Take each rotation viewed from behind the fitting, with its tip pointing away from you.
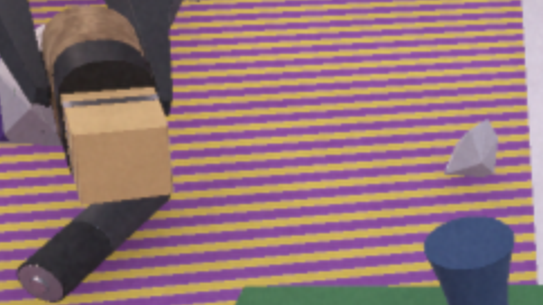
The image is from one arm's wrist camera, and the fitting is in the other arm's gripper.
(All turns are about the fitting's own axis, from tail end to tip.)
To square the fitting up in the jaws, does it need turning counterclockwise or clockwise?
Counterclockwise
